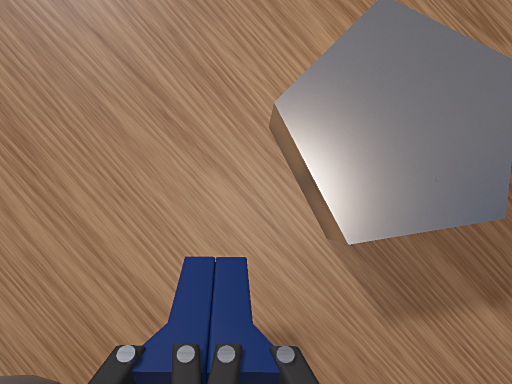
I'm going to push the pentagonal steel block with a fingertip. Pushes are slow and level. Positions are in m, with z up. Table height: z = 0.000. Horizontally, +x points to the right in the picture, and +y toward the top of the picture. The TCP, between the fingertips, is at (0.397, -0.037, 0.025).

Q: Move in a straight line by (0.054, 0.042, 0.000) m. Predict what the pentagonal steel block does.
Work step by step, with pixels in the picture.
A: The push goes from (216, 275) to (373, 152).
In the picture, it goes mostly right.
The center of mass is at (388, 134). Projected to the push's height, it's at (395, 130).
The push's line passes through the center of mass.
Pushing right, through the center of mass, slides it with almost no turn.
Answer: It slides along with almost no turn.
